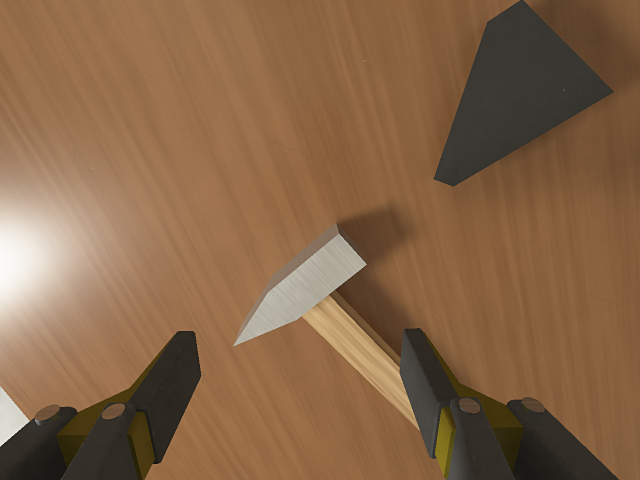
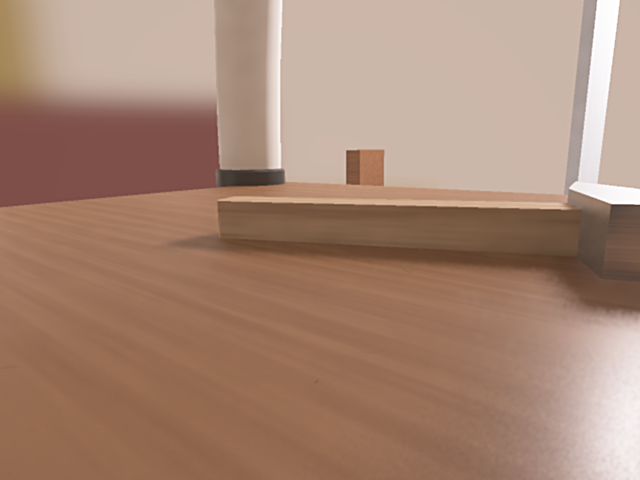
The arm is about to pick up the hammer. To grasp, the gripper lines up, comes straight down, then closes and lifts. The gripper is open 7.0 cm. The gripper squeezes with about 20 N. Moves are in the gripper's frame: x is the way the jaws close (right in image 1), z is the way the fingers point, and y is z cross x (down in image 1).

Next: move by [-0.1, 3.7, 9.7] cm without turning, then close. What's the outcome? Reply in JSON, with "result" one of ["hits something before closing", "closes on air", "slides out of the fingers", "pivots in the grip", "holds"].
{"result": "hits something before closing"}

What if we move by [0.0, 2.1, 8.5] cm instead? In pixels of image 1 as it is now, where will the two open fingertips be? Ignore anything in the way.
[250, 293] and [362, 292]

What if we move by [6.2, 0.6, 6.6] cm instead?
[355, 283] and [481, 282]
